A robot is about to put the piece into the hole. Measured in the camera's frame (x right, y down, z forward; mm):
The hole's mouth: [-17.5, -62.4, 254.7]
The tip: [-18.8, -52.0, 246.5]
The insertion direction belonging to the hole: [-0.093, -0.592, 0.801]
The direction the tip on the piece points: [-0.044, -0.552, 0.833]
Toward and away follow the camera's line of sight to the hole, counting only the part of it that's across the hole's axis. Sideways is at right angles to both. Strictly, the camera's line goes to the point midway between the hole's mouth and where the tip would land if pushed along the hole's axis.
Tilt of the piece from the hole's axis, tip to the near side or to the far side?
Far side

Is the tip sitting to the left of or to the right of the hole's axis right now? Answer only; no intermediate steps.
Left

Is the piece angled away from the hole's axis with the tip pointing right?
Yes

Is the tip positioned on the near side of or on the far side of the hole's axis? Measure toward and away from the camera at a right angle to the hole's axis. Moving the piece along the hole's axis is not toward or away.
Far side
